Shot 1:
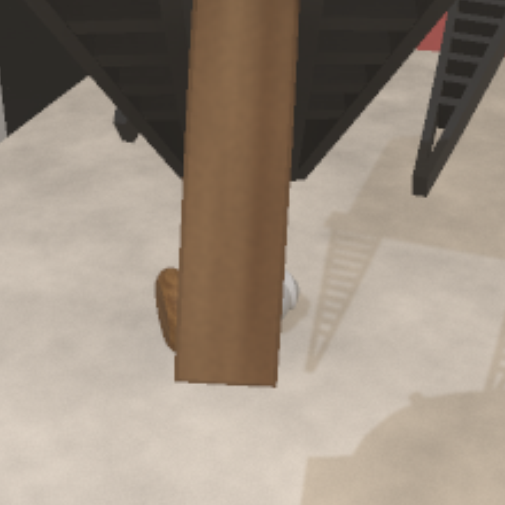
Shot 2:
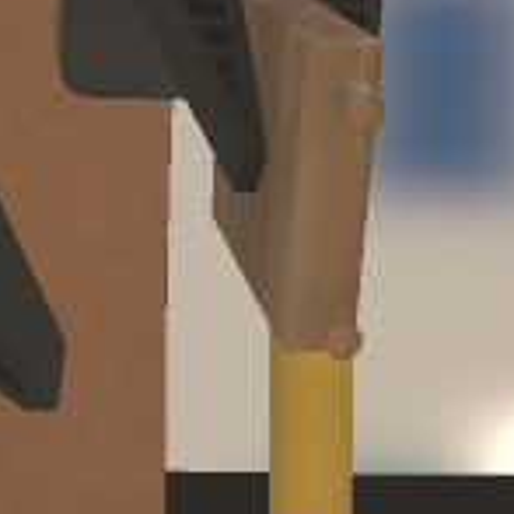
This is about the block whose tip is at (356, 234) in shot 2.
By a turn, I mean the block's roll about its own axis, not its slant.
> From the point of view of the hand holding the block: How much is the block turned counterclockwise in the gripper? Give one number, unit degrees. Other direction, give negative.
-4
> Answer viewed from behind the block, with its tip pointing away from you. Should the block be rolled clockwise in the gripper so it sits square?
No
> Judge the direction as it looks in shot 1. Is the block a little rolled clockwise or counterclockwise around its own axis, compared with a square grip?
Clockwise
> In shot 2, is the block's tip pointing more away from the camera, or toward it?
Toward
